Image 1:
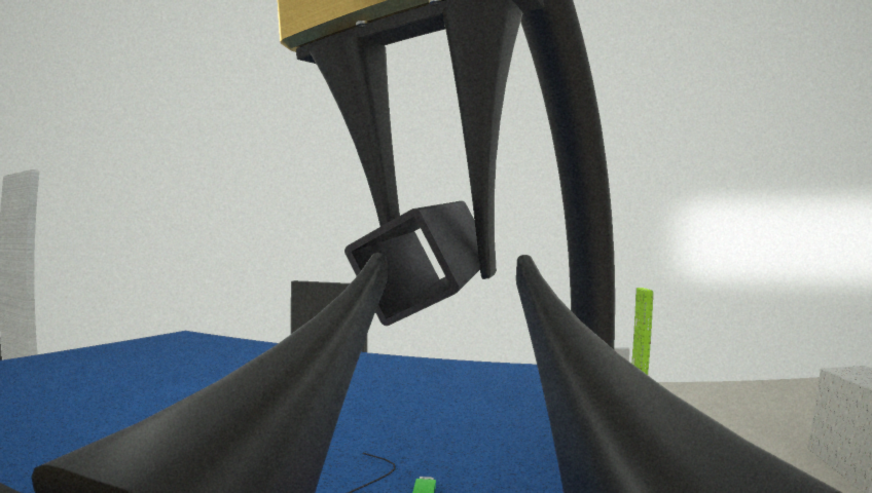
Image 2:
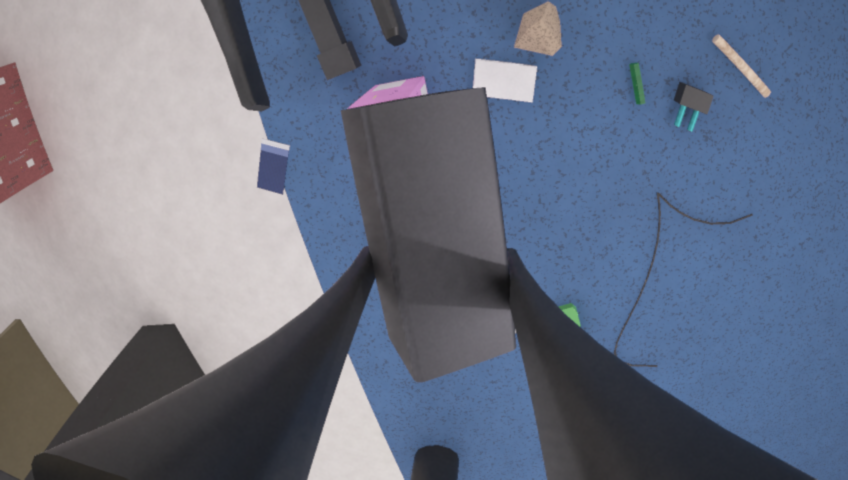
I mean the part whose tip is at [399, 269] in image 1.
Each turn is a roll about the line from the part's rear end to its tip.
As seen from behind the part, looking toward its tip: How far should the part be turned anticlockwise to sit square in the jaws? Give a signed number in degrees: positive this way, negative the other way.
22
